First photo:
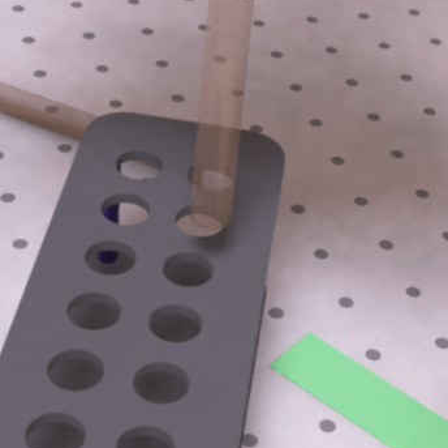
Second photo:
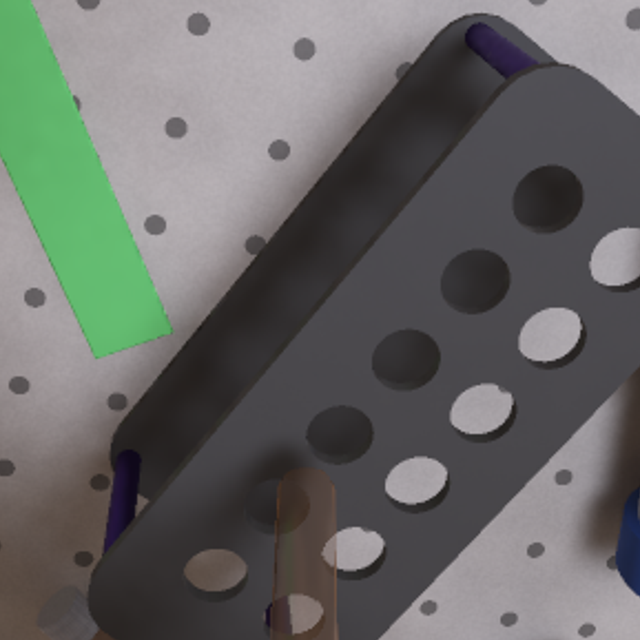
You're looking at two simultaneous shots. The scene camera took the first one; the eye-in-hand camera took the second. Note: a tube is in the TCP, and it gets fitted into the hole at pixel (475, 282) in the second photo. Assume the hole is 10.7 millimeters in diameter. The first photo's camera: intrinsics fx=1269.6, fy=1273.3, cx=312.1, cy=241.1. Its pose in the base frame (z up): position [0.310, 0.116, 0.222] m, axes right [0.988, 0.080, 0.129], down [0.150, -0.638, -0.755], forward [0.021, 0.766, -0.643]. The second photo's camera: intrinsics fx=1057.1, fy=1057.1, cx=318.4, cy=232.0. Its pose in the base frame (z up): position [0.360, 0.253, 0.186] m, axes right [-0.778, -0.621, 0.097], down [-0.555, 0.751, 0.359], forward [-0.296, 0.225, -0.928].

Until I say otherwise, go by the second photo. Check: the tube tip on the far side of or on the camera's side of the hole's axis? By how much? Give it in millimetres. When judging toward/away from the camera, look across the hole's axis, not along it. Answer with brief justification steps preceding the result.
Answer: The second photo: tip at (306, 486), hole at (475, 282)
The first photo: tip at (210, 220), hole at (161, 382)
Let g be the gap along the axis, d the offset away from the second photo's camera, and s the offset to the right in the second photo
s ≈ -33.4 mm
In the second photo it looks 13.9 mm out along the axis: 0.46 g + 0.86 d + 0.2 s = 13.9
In the first photo it looks 33.7 mm out along the axis: 0.68 g + 0.48 d - 0.55 s = 33.7
Solving: g = 9.1 mm, d = 19.1 mm
So: far side, 19.1 mm
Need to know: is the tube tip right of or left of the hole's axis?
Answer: left
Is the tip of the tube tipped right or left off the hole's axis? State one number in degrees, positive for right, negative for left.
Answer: 8
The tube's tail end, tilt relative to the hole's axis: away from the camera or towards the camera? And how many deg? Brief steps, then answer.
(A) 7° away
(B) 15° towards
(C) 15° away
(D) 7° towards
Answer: Tip at (306, 486)
20 mm back along its center line: (304, 593)
If it were straight, that would be at (319, 574)
The difference has a component of 14.5 px away from the camera
At about 6.18 px/mm, that's 14.5 / 6.18 = 2.3 mm
Its tail end leans asin(2.3 / 20) = 7° that way, so its tip points towards the camera
So: A
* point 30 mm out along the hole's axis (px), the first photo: (170, 263)
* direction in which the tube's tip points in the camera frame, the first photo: [-0.12, 0.86, 0.49]
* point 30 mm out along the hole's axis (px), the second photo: (532, 380)
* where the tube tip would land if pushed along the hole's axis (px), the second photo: (301, 452)
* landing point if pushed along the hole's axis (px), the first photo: (206, 253)
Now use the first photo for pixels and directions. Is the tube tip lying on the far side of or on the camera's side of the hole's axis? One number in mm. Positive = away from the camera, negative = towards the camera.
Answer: 37.8
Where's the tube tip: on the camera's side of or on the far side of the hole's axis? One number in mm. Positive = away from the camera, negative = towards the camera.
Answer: 37.8
